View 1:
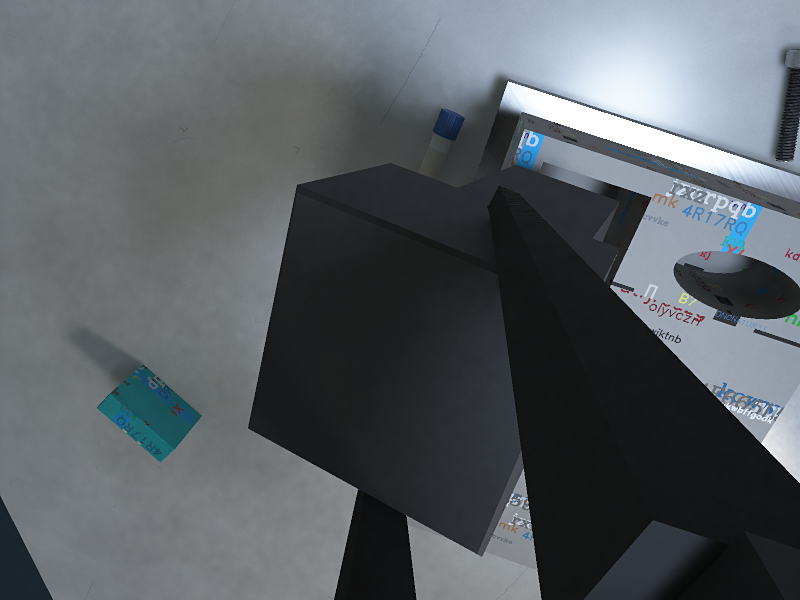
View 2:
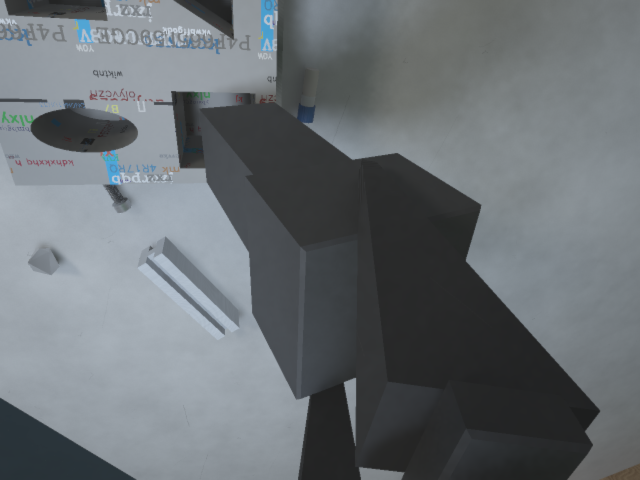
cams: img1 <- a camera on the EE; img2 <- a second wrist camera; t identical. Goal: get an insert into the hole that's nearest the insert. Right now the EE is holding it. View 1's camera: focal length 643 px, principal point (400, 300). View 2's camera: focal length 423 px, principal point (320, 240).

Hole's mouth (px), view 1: (575, 231)
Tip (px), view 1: (547, 232)
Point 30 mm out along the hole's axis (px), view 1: (583, 255)
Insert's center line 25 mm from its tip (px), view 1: (531, 247)
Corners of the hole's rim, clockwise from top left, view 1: (543, 161), (652, 197), (605, 296), (504, 263)
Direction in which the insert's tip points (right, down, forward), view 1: [0.41, -0.28, 0.87]
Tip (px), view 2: (240, 142)
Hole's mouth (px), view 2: (216, 132)
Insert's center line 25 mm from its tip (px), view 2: (255, 160)
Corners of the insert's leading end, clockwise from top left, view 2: (198, 108), (274, 102), (275, 171), (206, 182)
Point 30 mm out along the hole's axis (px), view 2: (215, 153)
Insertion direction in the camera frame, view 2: [-0.19, -0.55, 0.81]
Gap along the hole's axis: 16.0 mm
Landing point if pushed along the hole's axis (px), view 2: (239, 132)
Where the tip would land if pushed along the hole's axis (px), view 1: (545, 221)
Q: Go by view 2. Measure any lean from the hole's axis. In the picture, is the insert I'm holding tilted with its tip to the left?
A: Yes
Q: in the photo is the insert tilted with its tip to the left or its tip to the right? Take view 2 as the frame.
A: left
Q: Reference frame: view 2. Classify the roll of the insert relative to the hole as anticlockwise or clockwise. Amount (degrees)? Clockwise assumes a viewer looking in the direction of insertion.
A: 1° anticlockwise
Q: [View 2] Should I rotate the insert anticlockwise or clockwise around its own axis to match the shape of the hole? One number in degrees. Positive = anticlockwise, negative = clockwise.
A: -1
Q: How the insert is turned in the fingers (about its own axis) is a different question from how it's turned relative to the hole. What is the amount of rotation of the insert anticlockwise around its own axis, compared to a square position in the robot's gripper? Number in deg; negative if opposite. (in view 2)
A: 9
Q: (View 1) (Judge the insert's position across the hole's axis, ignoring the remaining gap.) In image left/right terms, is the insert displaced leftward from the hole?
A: Yes
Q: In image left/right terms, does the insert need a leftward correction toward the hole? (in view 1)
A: No
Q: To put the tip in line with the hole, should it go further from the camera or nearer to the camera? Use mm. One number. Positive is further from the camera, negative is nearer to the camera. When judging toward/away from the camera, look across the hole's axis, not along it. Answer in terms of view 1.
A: 7.2
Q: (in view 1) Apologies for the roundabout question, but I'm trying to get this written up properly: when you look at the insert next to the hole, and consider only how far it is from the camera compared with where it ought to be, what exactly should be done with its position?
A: Move it farther from the camera
